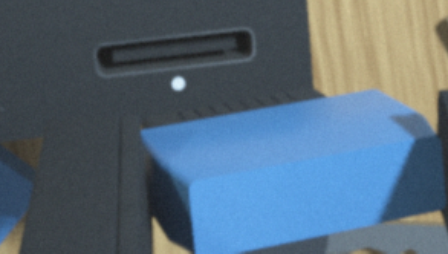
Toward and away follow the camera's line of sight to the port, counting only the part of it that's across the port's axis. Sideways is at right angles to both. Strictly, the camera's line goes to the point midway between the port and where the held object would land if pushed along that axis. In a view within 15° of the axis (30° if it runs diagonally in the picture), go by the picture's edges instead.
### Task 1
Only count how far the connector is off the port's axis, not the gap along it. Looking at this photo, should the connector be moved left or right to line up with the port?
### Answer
It should be moved left.

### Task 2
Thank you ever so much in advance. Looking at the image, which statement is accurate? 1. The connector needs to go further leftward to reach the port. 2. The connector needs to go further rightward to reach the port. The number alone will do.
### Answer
1

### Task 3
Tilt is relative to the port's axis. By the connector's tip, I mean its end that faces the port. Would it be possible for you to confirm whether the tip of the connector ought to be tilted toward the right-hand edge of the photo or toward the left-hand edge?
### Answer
It ought to be tilted toward the right-hand edge.

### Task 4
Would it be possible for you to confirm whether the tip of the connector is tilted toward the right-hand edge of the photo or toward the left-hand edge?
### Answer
It is tilted toward the left-hand edge.

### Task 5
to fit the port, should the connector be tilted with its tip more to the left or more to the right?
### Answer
right

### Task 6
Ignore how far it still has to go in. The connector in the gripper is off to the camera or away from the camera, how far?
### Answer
Away from the camera, 2 mm.

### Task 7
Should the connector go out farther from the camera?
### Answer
No

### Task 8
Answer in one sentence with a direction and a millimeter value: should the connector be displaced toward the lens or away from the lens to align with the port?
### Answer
It should be displaced 2 mm toward the lens.
